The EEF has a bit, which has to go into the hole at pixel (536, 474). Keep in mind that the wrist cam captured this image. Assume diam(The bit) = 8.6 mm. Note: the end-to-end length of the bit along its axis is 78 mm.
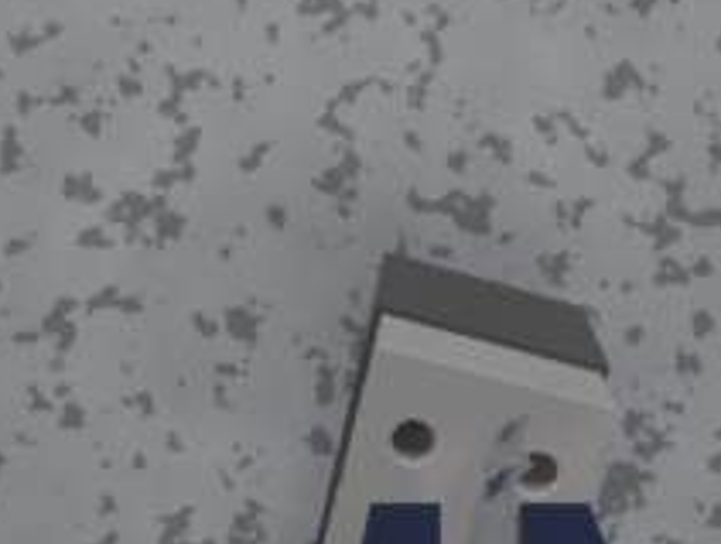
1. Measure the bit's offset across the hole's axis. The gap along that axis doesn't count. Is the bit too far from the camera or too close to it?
Too close to the camera, by 15 mm.

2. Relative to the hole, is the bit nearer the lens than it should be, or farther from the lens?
Nearer

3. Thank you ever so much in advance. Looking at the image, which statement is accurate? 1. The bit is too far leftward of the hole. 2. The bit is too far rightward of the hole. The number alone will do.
1

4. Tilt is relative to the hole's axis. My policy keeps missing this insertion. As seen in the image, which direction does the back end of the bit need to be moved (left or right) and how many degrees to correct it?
Right, 8 degrees

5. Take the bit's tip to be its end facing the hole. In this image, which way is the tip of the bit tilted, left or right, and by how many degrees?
Right, 8 degrees

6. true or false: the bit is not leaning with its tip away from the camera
false

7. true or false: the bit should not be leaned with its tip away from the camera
true

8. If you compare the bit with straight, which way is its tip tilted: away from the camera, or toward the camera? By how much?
Away from the camera, 2 degrees
